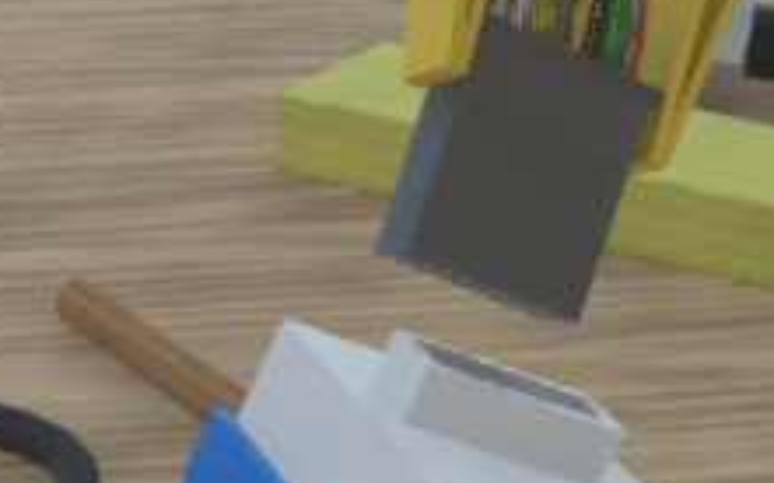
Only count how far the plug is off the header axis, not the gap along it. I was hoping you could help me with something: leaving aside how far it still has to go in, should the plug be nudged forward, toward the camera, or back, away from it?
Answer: back

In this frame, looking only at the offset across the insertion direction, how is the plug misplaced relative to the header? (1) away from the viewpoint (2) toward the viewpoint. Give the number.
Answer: 2

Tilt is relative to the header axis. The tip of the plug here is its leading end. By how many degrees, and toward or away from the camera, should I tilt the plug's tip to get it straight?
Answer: 18 degrees, away from the camera.

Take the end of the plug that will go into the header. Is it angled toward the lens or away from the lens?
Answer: Toward the lens

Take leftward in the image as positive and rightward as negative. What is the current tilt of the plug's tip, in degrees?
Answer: -9°

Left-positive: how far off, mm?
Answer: 9 mm
